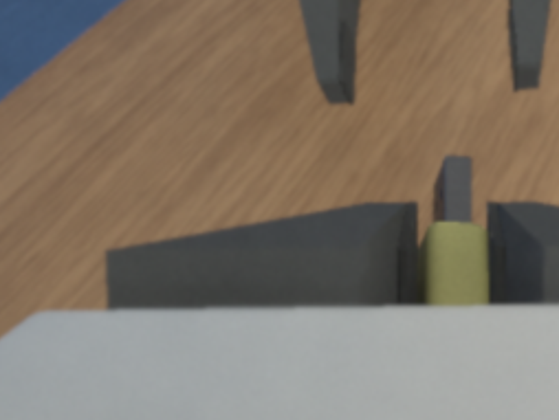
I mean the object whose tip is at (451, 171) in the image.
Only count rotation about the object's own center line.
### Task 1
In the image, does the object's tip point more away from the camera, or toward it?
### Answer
away
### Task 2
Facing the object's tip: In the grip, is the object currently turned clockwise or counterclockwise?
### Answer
counterclockwise
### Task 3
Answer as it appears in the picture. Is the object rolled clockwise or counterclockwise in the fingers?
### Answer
clockwise
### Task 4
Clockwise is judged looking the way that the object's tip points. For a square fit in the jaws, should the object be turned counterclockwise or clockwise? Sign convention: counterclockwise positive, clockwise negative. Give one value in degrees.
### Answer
+10.7
